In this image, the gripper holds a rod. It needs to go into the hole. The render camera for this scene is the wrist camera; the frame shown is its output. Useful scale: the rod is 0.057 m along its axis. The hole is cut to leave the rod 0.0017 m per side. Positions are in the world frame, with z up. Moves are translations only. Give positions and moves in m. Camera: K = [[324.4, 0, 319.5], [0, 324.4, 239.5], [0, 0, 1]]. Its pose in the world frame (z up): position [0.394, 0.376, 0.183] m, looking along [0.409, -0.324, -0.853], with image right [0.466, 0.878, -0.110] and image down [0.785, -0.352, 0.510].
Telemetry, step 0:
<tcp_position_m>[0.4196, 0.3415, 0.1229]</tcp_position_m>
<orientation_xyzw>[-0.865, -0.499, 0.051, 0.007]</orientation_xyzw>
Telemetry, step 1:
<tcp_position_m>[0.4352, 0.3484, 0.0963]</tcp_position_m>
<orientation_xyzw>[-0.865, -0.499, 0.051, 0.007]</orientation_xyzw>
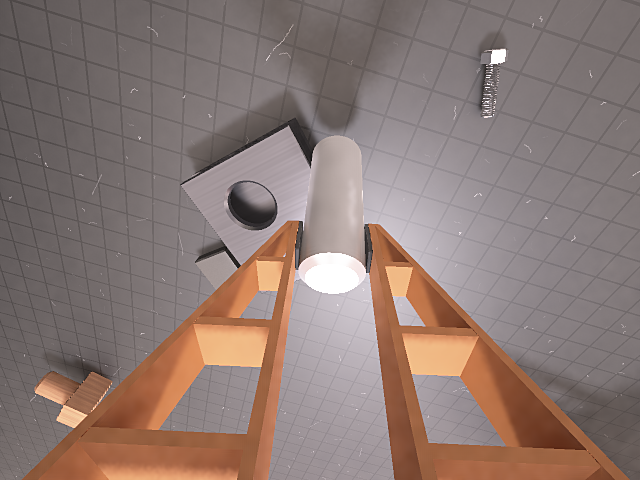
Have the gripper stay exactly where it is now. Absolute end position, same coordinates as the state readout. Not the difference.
[0.4352, 0.3484, 0.0963]
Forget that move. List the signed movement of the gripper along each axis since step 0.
[0.0156, 0.0069, -0.0266]
